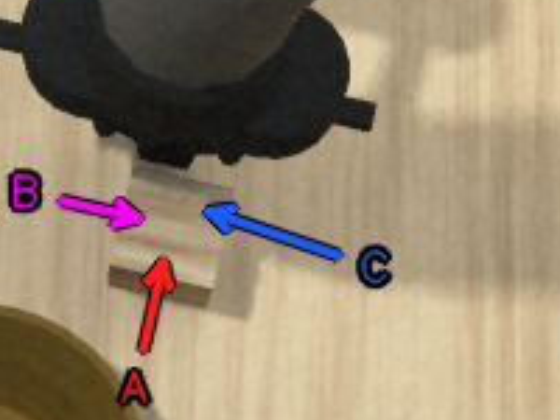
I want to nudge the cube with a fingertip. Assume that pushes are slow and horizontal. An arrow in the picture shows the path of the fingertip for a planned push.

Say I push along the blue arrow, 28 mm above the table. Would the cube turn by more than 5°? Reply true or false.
true
